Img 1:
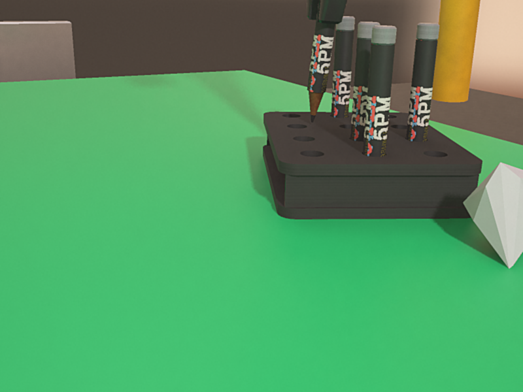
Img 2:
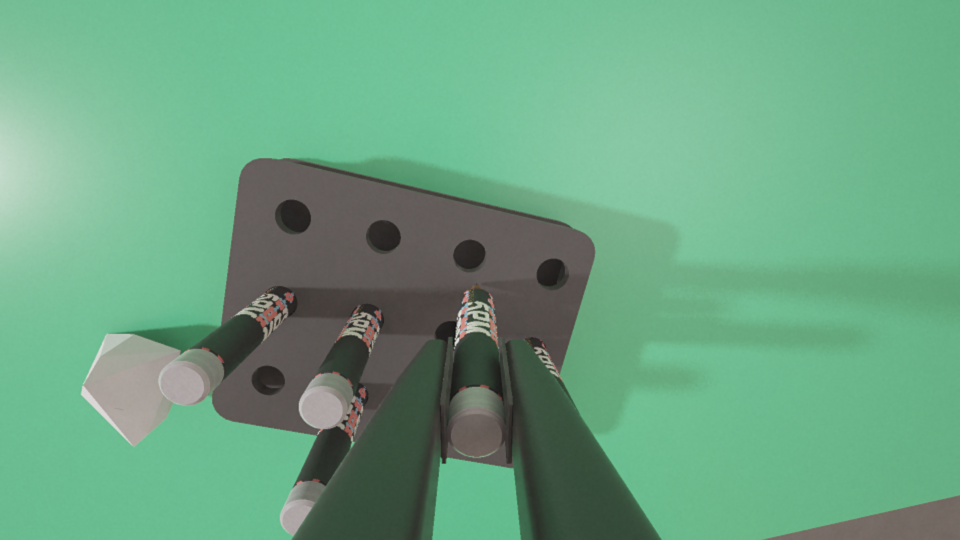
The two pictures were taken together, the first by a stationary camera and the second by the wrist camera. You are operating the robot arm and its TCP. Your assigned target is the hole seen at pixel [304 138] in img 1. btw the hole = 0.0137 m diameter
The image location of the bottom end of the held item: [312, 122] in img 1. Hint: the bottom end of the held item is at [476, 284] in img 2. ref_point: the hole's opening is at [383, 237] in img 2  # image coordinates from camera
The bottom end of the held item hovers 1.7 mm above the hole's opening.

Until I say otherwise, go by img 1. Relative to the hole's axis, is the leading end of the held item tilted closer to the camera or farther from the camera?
farther
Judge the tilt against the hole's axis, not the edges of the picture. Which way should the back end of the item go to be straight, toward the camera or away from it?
Away from the camera, by 2.0°.
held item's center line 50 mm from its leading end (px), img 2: [476, 339]
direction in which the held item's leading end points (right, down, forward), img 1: [-0.10, 0.93, 0.36]
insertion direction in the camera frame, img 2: [-0.06, -0.23, 0.97]
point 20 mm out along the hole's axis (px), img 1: [305, 106]
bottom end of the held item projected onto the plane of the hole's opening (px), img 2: [476, 283]
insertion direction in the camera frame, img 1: [-0.02, 0.95, 0.33]
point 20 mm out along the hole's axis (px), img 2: [375, 246]
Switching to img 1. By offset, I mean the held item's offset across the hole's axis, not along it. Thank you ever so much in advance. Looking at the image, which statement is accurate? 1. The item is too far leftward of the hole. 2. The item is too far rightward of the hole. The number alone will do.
2
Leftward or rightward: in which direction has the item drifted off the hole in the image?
Rightward
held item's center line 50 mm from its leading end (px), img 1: [322, 47]
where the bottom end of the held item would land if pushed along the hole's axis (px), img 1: [311, 124]
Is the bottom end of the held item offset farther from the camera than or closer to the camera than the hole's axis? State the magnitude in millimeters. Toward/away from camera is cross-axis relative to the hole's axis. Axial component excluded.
farther, 41.6 mm
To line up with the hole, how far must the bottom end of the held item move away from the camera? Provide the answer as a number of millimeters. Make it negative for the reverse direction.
-41.6
